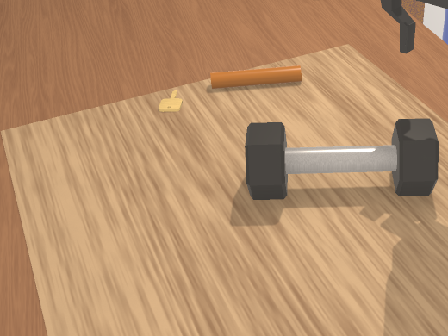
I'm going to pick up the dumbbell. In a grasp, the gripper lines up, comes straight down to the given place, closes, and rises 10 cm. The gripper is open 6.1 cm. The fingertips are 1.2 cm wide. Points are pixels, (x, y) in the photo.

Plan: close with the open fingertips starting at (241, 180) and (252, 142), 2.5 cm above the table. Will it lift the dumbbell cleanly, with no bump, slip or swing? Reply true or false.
false
